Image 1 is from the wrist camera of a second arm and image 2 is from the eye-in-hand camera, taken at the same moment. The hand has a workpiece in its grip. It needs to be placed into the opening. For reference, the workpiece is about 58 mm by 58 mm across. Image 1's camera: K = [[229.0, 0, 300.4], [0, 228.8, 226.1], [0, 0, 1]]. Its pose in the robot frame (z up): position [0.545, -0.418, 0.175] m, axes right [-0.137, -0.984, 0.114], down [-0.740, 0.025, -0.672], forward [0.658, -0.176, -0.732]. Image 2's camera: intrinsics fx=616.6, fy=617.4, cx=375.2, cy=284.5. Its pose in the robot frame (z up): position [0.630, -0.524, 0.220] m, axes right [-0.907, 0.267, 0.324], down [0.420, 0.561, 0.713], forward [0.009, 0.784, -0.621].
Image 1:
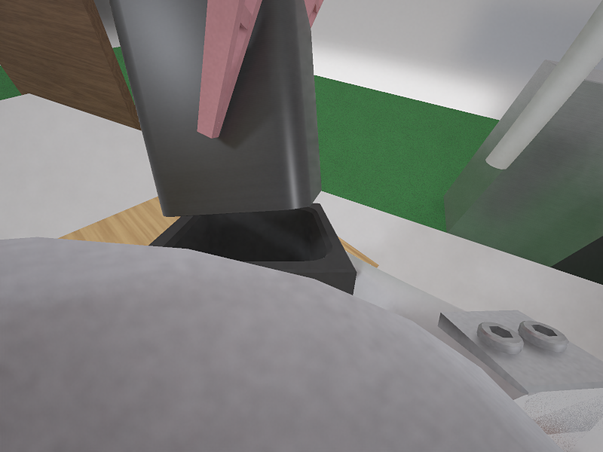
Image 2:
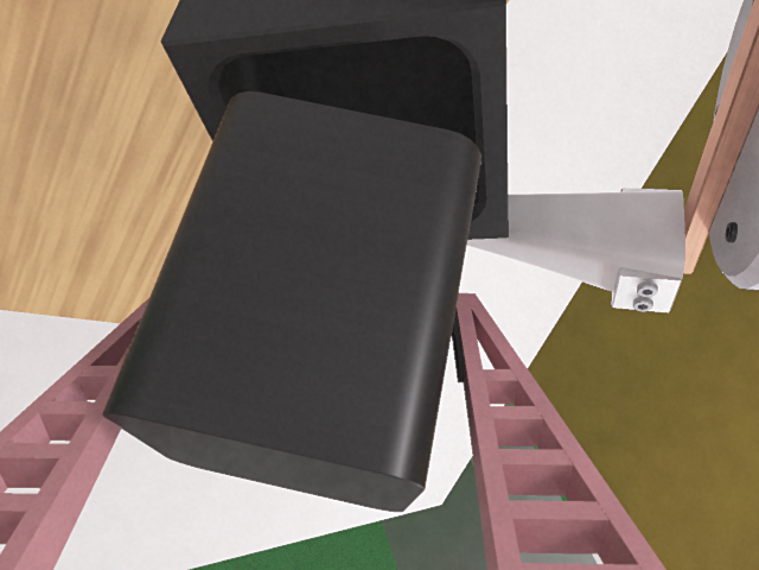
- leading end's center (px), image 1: [255, 200]
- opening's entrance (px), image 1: [256, 225]
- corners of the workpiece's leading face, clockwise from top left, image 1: [151, 218], [227, 195], [323, 188], [308, 209]
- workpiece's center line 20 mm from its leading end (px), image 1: [248, 155]
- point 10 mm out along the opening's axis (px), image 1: [255, 205]
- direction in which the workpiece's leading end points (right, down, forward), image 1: [0.09, 0.96, 0.26]
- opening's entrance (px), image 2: [357, 153]
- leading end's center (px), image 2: [352, 187]
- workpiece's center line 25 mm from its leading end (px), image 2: [328, 273]
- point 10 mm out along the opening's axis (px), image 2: [353, 180]
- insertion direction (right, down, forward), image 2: [0.09, -0.82, 0.56]
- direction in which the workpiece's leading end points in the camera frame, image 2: [0.21, -0.88, 0.42]
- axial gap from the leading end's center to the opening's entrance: 12.3 mm
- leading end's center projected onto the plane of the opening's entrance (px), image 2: [357, 153]
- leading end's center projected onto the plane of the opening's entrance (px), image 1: [256, 225]
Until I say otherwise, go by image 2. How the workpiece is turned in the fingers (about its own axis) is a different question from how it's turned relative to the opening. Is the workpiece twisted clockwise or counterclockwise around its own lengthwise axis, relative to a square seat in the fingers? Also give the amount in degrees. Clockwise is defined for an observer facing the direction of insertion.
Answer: 4.0° clockwise
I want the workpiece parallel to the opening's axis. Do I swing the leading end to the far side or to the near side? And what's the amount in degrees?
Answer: 9.5° to the far side
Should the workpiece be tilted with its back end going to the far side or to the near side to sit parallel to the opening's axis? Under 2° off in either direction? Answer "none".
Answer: near side
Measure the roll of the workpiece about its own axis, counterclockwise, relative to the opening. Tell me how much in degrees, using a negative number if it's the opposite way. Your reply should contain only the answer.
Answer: -14.4
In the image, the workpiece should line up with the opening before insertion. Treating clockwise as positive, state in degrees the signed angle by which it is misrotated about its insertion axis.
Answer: +14.4°
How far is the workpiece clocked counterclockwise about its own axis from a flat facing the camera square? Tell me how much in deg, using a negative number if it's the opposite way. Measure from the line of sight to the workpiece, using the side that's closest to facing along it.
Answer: 7.9
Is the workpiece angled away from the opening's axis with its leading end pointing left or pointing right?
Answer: right
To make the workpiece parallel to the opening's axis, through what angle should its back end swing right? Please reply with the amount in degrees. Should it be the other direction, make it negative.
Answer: 6.0
